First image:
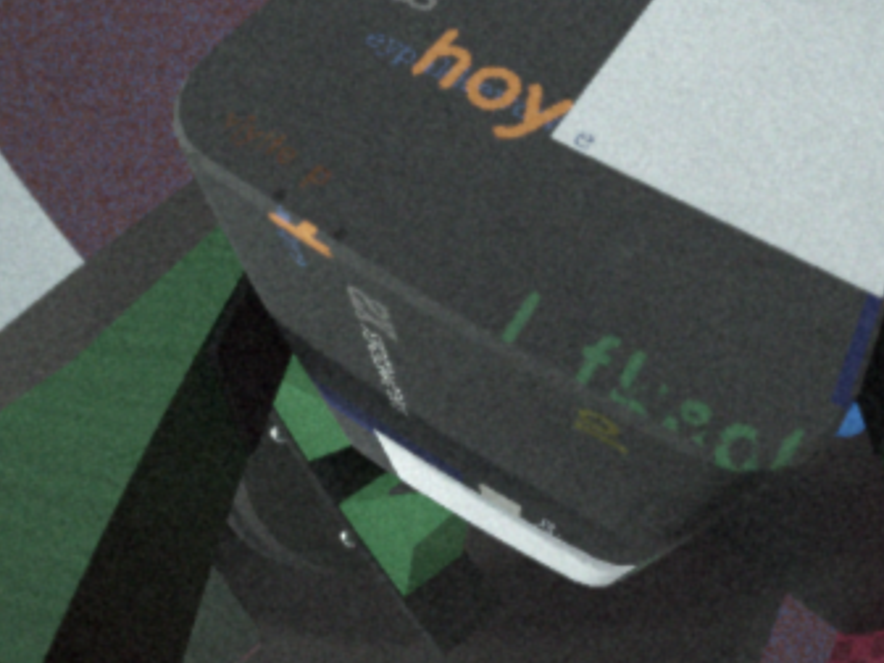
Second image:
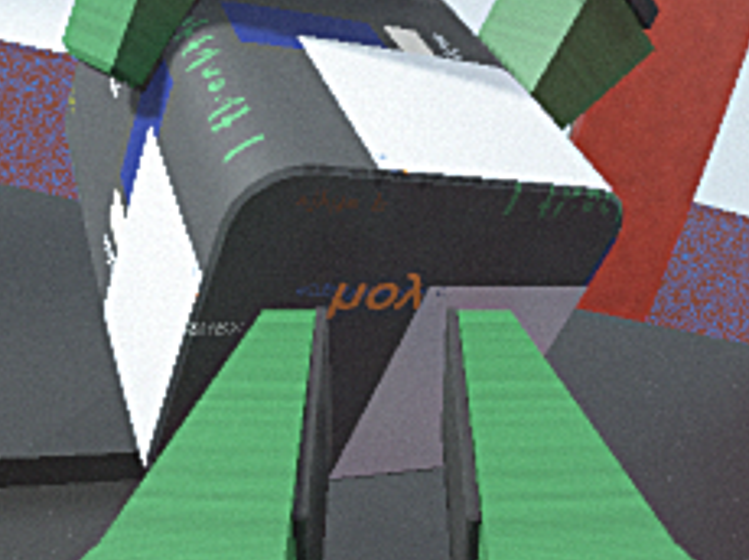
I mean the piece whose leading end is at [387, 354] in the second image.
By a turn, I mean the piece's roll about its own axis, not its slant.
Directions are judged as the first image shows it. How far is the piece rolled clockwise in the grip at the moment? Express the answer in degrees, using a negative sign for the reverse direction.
29
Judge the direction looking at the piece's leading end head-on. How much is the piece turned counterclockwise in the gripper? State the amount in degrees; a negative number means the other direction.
29
